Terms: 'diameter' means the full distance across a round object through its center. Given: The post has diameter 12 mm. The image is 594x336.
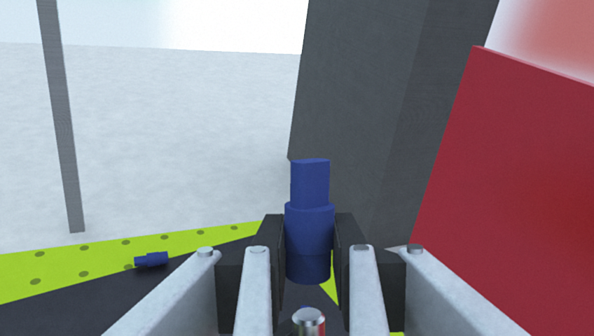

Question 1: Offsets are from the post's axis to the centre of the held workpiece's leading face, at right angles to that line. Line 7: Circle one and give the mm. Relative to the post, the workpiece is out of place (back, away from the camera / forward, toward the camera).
Back, away from the camera, 5.5 mm

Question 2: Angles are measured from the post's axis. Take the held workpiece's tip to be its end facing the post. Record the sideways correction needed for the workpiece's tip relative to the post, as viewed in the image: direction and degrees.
Right, 2°

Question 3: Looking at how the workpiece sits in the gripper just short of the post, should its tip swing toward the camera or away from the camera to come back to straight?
Its tip should swing 2° away from the camera.

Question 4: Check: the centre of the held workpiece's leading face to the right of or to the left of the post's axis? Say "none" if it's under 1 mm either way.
none

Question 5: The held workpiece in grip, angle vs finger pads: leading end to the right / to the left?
Left

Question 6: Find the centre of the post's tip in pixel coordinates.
(308, 314)

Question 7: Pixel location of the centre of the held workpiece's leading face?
(308, 275)

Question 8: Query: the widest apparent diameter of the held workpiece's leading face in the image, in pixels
45 px

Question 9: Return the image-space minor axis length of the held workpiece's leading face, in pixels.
19 px

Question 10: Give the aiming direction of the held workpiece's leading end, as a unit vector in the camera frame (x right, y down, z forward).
[-0.02, 0.98, 0.17]

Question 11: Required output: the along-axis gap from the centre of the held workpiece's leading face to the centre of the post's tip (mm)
12.5 mm

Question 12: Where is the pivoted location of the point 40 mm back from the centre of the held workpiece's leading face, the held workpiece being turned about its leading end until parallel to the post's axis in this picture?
(305, 170)

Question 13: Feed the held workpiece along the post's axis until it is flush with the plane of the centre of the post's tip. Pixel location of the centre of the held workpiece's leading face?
(308, 306)
